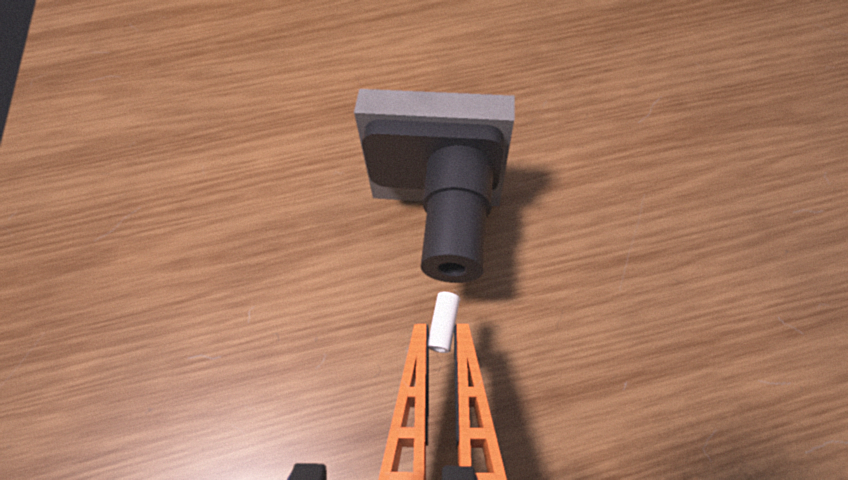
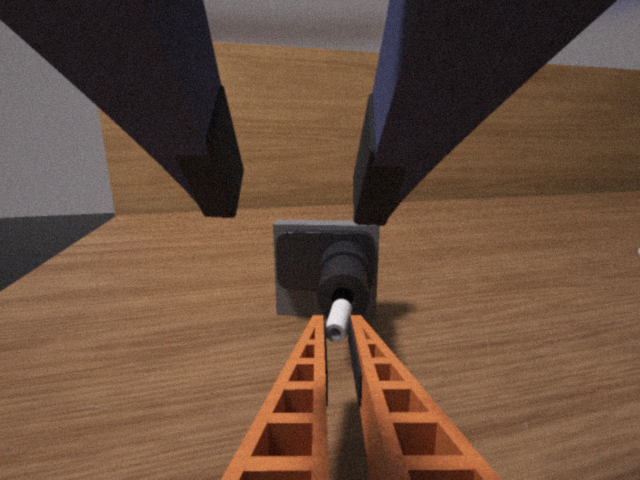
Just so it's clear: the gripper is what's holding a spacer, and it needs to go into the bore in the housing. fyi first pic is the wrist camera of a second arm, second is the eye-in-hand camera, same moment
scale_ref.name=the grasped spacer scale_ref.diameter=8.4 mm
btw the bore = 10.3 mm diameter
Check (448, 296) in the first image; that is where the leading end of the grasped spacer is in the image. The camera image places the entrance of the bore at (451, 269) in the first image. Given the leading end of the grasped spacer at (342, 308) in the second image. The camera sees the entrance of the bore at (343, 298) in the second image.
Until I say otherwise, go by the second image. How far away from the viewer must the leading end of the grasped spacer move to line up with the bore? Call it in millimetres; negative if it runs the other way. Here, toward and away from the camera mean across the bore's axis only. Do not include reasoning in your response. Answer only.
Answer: 0.9
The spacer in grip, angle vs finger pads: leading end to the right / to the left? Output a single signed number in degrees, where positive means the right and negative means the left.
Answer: 11
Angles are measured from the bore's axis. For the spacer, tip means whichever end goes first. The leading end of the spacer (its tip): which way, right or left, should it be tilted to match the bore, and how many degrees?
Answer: Left, 6°
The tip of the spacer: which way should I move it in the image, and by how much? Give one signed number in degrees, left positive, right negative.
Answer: 6°
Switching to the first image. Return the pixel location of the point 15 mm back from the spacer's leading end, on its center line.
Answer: (441, 335)
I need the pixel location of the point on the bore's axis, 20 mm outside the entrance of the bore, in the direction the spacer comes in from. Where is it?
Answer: (447, 318)
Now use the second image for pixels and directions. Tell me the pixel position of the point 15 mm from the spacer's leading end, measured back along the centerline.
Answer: (337, 326)
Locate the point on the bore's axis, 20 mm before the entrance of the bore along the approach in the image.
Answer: (342, 319)
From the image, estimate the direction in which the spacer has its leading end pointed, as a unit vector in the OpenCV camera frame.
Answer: [0.19, -0.29, 0.94]
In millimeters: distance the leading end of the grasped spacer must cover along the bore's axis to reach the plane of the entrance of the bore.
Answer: 11.8 mm
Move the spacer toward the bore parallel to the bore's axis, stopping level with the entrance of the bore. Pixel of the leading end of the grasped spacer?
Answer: (342, 296)
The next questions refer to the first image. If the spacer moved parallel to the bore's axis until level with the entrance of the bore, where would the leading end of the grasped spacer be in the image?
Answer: (451, 268)
